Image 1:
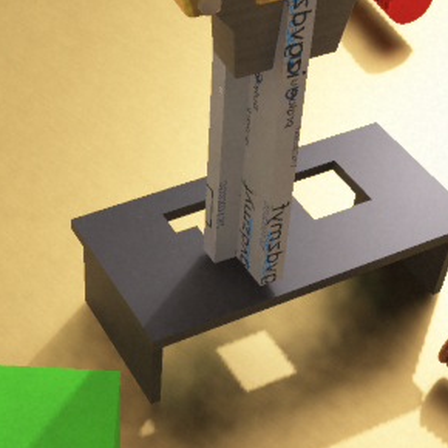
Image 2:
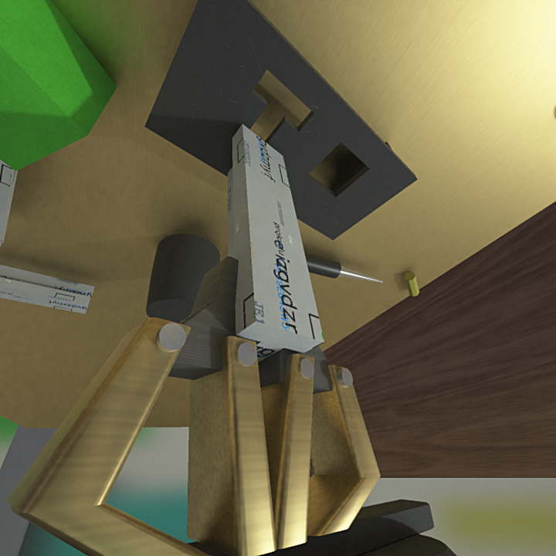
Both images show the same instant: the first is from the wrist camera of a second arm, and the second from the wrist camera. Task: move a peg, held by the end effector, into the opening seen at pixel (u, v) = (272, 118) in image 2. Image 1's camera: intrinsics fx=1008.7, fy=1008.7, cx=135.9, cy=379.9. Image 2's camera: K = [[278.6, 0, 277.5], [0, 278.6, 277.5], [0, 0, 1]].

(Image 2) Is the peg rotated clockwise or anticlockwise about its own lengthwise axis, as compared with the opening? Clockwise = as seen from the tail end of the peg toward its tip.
clockwise

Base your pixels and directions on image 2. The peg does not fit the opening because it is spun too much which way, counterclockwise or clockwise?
clockwise

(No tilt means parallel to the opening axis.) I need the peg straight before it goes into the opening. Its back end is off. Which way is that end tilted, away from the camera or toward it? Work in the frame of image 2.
Toward the camera.

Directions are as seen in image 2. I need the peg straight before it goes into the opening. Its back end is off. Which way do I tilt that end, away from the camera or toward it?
Away from the camera.

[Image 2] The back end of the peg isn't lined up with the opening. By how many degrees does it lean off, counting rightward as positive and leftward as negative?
+3°

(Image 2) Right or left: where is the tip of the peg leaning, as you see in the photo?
left

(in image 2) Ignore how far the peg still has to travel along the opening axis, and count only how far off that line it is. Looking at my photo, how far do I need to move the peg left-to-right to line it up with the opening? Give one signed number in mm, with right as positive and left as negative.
+10 mm

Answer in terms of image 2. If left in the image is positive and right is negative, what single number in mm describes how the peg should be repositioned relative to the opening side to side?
-10 mm

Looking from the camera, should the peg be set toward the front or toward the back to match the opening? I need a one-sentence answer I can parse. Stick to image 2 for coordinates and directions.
It should be set toward the front.
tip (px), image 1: (253, 260)
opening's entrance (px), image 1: (214, 226)
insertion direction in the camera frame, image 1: [-0.01, 0.63, 0.78]
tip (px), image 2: (248, 160)
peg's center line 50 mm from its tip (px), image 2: (255, 249)
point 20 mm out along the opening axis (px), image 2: (274, 149)
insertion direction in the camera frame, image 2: [-0.05, -0.83, 0.56]
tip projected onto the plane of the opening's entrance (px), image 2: (248, 157)
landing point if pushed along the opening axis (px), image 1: (252, 264)
